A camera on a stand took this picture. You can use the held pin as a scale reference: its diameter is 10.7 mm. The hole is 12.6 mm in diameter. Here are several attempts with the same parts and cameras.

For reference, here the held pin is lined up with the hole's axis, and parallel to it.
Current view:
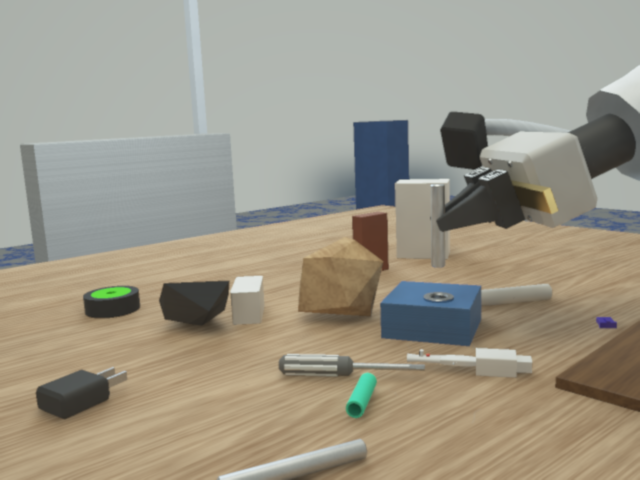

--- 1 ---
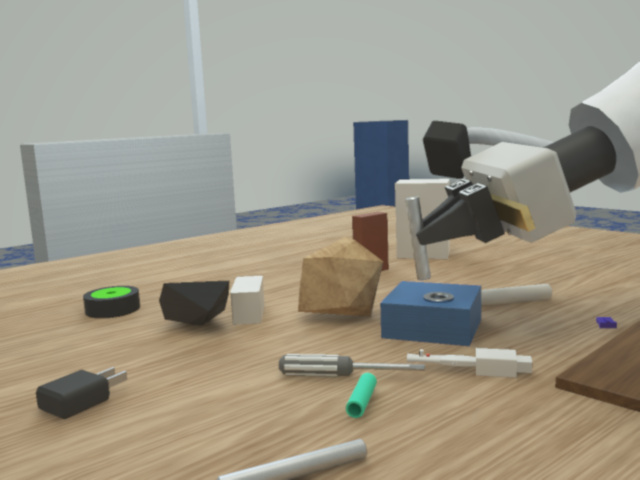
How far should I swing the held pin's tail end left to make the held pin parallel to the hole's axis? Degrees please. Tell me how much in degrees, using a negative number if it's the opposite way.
-7.6
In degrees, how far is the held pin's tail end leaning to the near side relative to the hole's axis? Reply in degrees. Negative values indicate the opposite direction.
-3.5
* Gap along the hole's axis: 15 mm

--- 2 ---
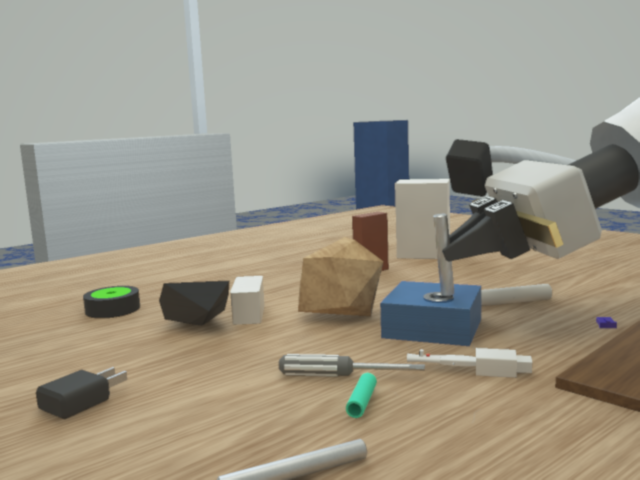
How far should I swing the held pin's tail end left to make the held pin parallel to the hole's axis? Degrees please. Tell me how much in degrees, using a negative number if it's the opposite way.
-4.9
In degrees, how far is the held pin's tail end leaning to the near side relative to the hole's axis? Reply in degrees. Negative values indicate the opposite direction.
0.0
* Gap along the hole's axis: 1 mm

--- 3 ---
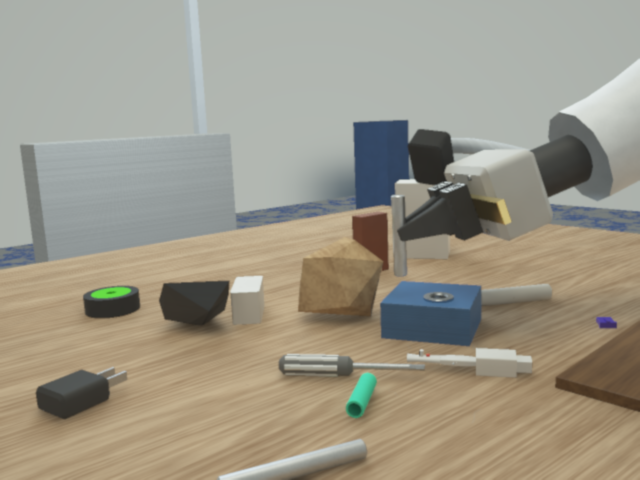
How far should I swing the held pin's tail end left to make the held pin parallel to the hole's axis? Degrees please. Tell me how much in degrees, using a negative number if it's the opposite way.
-0.8
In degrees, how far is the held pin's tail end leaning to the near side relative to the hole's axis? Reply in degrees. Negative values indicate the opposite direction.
-0.9
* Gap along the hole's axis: 15 mm

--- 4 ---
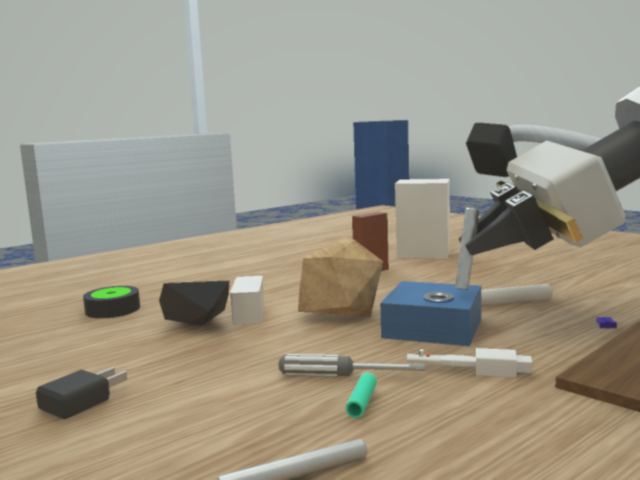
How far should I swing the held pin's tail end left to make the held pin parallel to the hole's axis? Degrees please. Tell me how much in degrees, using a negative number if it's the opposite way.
7.8
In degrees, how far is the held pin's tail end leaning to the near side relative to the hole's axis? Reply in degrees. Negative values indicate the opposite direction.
-13.7
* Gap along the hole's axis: 4 mm

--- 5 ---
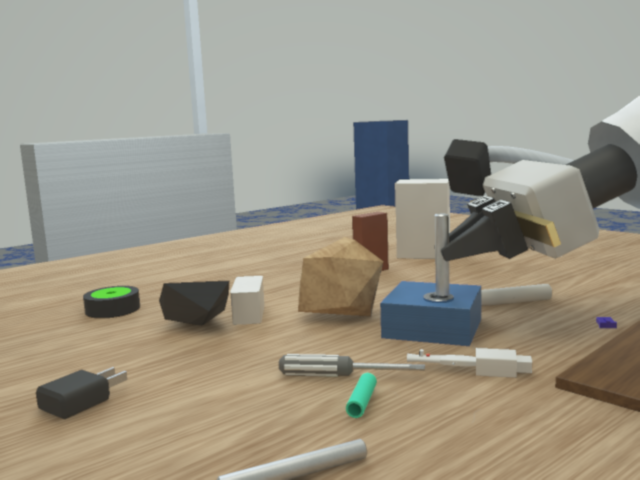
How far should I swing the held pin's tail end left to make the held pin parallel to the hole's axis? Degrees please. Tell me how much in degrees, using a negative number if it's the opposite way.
-0.5
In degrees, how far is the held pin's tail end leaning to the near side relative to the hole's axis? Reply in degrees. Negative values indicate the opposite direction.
-3.4
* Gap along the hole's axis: 0 mm
